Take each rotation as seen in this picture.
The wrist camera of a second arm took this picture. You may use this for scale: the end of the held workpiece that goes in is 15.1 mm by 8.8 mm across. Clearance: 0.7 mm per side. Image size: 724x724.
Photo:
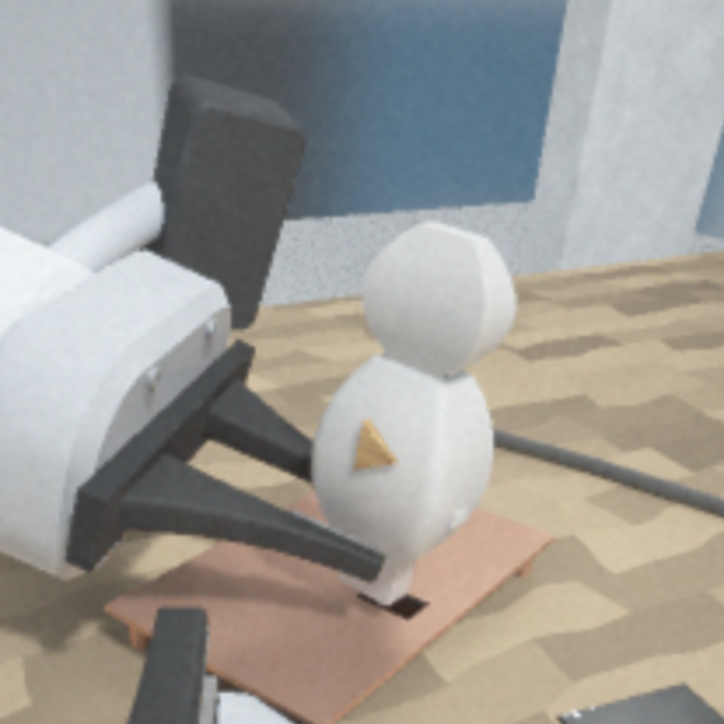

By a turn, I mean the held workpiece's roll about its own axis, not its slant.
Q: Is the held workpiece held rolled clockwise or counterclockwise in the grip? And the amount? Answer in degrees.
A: 23.7° clockwise

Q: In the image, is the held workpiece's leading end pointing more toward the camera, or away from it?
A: Away

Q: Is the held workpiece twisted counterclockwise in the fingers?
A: No
